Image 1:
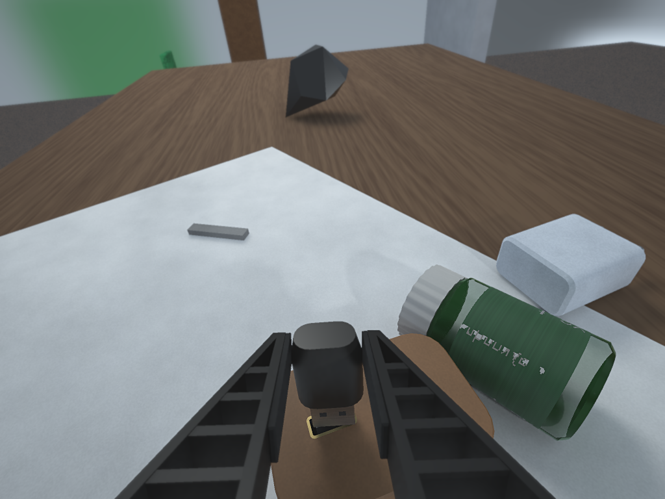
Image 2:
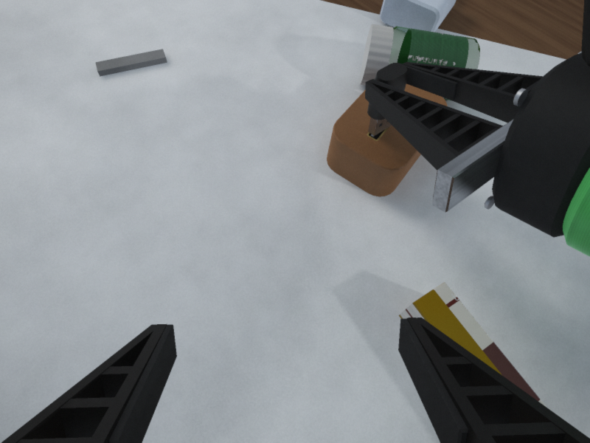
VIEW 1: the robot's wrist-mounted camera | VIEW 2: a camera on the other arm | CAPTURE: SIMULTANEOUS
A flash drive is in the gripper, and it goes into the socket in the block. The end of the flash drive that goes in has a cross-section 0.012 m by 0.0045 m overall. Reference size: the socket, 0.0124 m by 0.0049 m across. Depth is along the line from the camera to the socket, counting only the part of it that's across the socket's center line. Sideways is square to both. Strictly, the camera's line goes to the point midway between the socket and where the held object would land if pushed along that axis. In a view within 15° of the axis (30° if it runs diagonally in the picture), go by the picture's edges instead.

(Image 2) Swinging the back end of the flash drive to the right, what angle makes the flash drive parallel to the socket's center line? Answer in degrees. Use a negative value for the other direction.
6

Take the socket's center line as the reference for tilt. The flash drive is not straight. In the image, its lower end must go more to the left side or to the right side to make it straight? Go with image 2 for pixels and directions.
left

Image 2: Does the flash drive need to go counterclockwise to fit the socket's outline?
Yes

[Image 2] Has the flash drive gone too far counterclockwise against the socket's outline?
No

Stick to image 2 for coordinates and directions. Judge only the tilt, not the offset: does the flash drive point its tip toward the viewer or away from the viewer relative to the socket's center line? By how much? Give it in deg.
toward, 4°

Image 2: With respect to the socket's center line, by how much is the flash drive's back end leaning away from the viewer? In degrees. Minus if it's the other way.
4

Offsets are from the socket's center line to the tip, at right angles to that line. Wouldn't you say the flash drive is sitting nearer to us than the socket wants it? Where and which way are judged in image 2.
No

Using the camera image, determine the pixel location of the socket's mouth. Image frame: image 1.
(331, 420)

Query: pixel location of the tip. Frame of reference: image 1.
(334, 418)

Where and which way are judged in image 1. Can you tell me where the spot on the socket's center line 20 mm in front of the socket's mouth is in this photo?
(326, 382)

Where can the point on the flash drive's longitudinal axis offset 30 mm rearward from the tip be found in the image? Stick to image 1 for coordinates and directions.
(325, 344)

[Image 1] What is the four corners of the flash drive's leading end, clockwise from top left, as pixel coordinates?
(313, 412), (354, 410), (355, 424), (313, 427)

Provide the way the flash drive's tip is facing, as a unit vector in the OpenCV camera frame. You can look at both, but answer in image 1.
[0.07, 0.85, 0.51]

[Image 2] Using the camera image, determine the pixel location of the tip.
(379, 128)

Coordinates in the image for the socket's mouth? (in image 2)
(378, 130)

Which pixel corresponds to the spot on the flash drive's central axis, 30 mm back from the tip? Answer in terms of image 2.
(390, 78)

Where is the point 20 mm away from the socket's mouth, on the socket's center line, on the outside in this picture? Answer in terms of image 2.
(389, 101)

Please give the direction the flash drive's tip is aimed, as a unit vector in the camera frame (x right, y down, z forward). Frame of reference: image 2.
[0.01, 0.55, 0.83]

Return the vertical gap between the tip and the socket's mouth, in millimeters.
0 mm

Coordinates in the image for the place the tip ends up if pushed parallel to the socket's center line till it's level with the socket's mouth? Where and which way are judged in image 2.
(379, 129)

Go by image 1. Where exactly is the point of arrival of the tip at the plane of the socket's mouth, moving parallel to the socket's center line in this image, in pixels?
(334, 419)
